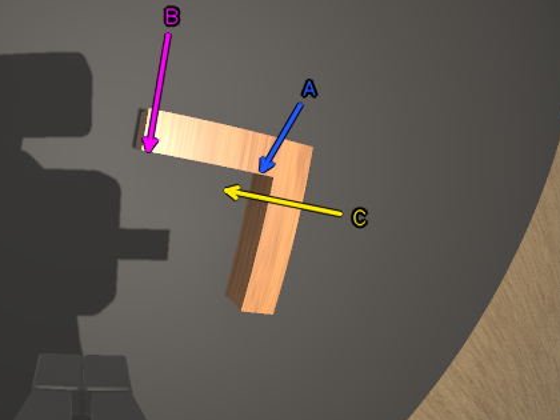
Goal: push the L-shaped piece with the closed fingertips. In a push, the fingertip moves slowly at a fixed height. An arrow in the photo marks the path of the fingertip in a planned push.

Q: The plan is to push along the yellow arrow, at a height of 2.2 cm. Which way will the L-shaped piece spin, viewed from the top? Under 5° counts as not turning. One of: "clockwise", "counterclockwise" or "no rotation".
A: no rotation
